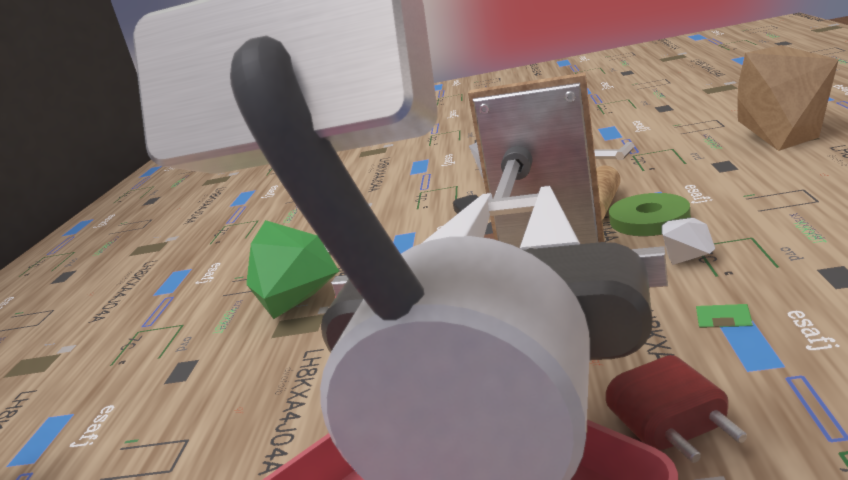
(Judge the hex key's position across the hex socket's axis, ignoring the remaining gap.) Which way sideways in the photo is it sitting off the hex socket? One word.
left
